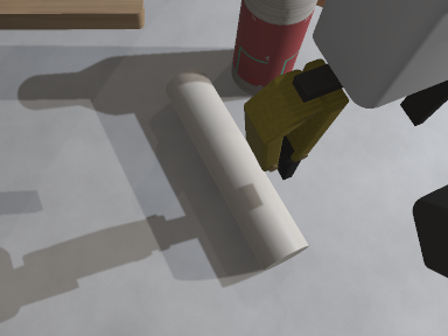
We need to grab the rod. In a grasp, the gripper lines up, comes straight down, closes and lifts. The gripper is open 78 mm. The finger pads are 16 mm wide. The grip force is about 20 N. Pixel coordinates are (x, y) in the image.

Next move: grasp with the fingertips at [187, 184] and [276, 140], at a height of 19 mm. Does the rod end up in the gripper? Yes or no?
Yes
